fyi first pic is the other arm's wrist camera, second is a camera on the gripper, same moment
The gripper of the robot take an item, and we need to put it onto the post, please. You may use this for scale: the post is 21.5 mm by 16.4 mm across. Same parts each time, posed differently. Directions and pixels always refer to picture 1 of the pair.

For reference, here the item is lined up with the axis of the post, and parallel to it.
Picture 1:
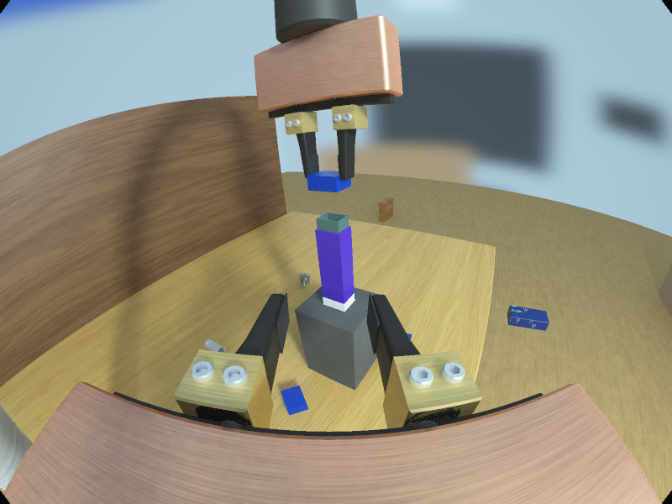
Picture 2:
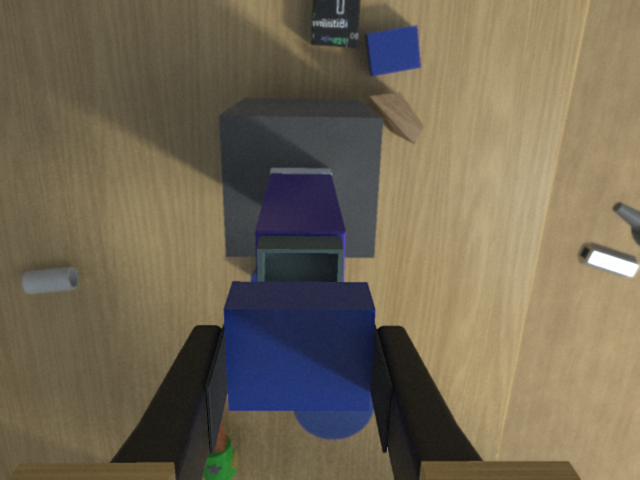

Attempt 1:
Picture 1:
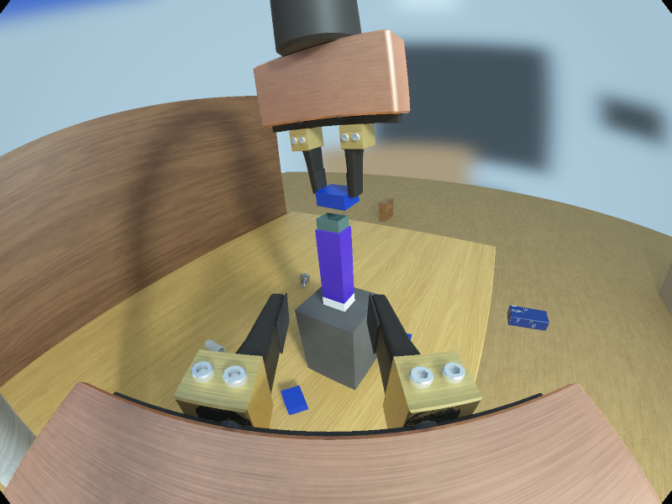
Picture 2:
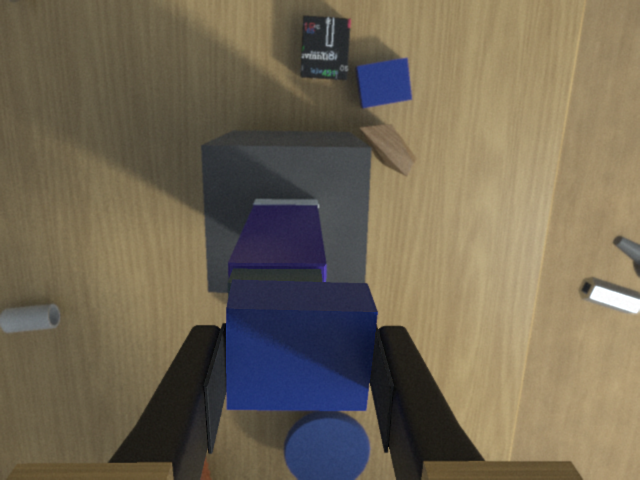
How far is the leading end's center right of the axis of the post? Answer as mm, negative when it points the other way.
6
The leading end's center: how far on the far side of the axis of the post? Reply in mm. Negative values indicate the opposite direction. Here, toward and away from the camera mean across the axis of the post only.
-1
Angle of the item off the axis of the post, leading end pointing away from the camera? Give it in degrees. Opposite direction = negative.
5
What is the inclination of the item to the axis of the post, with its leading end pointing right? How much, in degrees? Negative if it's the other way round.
1
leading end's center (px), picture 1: (338, 203)
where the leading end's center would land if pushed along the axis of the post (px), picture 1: (339, 216)
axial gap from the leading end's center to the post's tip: 11 mm
